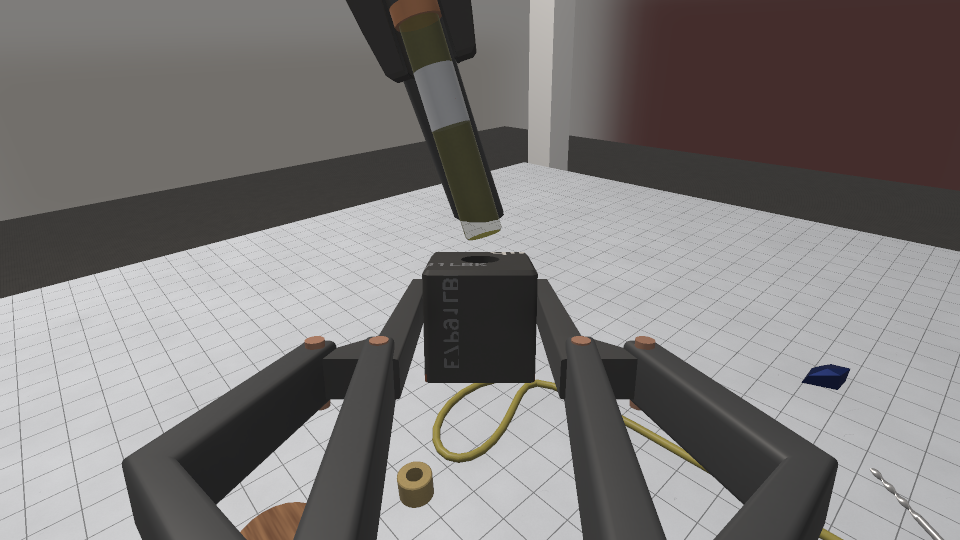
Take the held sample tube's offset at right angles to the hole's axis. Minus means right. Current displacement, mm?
-1 mm
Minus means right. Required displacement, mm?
1 mm
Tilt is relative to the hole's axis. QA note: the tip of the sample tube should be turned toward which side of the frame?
Left
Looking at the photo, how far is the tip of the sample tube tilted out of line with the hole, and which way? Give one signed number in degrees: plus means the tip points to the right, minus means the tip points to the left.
17°
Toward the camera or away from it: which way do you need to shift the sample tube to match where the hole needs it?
Away
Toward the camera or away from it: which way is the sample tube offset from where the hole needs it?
Toward
